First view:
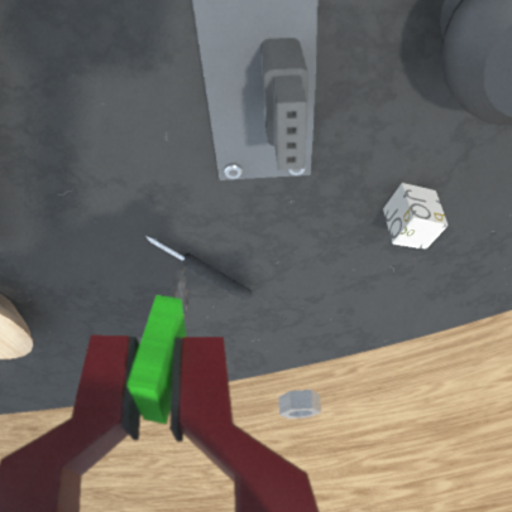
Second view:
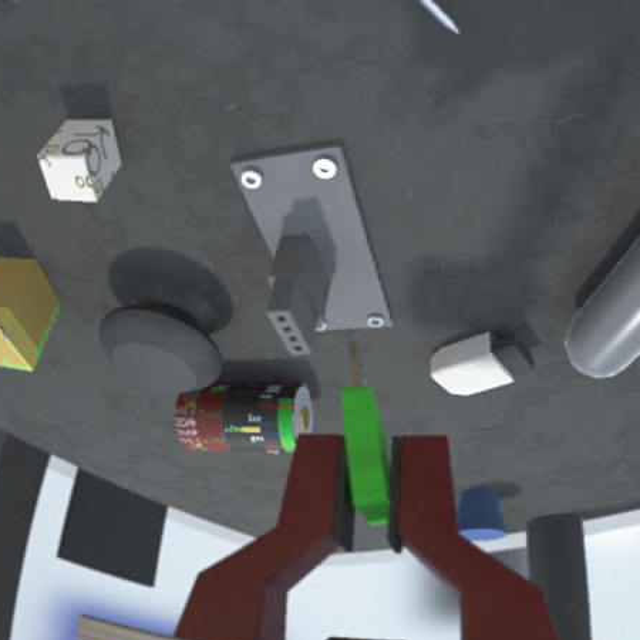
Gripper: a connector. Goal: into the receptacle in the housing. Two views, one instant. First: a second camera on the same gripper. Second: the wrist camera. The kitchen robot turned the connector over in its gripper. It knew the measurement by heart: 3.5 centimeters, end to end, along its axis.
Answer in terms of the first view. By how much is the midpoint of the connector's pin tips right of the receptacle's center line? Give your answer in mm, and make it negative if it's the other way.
-28.7

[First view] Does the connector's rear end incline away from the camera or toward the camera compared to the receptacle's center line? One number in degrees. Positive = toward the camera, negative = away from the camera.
+5

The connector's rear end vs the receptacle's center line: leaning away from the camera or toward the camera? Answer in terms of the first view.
toward

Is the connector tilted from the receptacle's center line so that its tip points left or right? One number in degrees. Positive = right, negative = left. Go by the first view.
+10

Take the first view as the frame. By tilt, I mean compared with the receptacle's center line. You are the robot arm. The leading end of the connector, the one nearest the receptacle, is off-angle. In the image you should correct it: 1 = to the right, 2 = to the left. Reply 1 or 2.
2

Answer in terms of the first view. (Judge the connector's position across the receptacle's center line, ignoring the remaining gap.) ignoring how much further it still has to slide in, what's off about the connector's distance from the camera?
it's too far

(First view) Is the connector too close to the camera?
No.

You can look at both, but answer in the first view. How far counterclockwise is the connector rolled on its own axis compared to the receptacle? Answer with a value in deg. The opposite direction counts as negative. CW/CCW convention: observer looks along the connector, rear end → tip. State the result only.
-5
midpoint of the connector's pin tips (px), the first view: (184, 283)
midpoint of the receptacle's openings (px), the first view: (291, 139)
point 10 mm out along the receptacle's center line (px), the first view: (295, 166)
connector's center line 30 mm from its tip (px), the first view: (154, 387)
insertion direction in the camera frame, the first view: [0.00, -0.82, 0.57]
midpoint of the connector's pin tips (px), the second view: (357, 360)
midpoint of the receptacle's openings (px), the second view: (289, 334)
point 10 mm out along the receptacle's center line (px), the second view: (284, 362)
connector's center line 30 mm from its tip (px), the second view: (374, 489)
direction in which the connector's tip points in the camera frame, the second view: [-0.18, -0.85, 0.49]
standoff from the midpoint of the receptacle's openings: 26.4 mm
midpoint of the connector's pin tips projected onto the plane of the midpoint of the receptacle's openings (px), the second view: (368, 272)
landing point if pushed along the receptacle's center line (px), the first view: (188, 207)

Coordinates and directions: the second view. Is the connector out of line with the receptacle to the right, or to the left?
right

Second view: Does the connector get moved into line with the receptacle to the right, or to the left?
left

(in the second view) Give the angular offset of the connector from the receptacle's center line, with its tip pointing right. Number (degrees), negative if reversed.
-12

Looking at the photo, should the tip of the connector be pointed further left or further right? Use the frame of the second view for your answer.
It should be pointed further right.

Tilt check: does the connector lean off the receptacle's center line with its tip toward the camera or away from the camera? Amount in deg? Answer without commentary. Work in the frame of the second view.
toward, 2 deg

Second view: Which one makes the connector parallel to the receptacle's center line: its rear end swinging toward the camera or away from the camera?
toward
